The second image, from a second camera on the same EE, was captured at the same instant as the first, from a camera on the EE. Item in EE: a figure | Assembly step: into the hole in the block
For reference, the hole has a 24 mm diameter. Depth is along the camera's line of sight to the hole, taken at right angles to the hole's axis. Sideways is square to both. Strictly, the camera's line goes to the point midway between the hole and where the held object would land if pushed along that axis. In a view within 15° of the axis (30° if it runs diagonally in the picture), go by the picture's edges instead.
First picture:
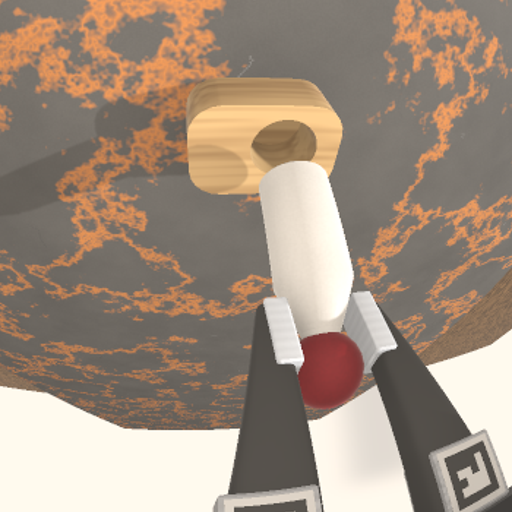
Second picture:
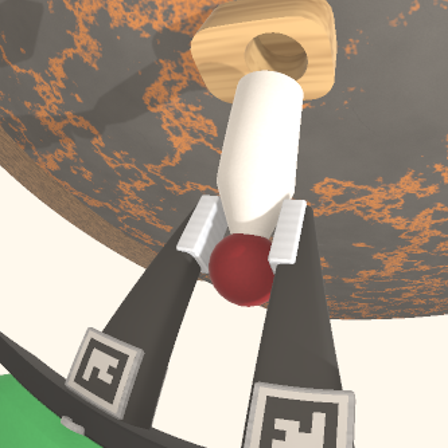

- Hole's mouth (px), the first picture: [284, 149]
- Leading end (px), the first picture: [293, 182]
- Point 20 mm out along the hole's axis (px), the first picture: [298, 189]
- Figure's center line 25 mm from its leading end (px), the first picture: [308, 254]
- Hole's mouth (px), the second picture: [275, 60]
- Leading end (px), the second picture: [270, 91]
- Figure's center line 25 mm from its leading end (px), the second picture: [259, 158]
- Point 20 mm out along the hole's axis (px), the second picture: [263, 97]
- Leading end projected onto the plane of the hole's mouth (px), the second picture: [278, 66]
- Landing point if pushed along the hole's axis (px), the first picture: [283, 156]
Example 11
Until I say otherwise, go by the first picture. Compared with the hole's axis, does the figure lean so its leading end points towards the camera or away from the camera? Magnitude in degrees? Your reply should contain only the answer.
10 degrees towards
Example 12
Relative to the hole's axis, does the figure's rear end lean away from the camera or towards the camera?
Away
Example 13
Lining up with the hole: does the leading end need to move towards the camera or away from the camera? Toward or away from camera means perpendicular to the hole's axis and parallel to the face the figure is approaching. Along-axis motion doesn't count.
Towards
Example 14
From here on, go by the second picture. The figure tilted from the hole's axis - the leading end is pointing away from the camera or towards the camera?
Towards
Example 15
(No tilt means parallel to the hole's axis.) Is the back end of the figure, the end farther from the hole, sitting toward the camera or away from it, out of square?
Away from it
